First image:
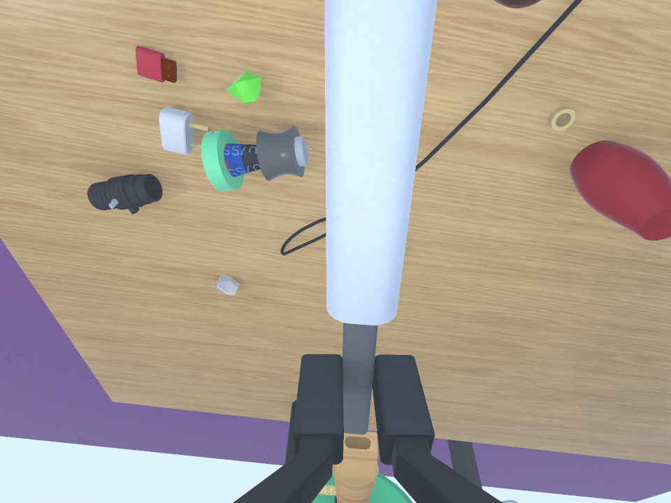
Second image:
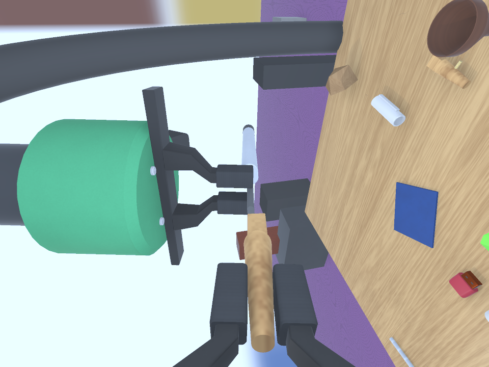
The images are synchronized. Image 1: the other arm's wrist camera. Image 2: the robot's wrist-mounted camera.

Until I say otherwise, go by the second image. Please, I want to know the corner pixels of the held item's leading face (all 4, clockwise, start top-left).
[247, 213], [265, 212], [265, 234], [248, 235]

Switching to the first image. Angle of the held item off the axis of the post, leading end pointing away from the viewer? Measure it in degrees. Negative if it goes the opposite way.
0

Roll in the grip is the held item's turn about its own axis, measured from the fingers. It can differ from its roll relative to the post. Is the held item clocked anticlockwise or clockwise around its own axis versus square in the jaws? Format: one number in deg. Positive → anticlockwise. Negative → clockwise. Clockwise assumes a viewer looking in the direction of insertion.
4

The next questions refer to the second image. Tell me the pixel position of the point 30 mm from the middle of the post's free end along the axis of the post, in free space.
[252, 253]

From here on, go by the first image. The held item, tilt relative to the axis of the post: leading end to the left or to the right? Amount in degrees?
right, 1°

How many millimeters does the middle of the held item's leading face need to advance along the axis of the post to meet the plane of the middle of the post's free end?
12.0 mm

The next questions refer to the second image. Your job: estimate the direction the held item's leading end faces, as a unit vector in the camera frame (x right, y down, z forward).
[0.01, -0.48, 0.88]

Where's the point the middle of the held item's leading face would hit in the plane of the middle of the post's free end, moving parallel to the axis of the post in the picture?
[255, 210]

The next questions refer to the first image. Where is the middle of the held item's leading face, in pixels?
[357, 442]

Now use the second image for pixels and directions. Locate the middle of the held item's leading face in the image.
[256, 224]

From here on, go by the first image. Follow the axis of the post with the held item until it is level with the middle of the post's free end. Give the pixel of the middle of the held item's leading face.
[359, 420]

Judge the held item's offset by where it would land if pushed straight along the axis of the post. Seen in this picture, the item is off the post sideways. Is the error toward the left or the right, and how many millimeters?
Toward the right, 1.4 mm

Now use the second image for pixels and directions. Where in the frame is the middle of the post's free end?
[250, 212]

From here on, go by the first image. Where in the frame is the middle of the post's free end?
[354, 428]

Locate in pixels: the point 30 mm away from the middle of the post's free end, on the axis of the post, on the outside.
[351, 479]

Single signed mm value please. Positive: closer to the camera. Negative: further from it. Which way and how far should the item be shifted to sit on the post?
2.7

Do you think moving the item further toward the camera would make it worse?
No
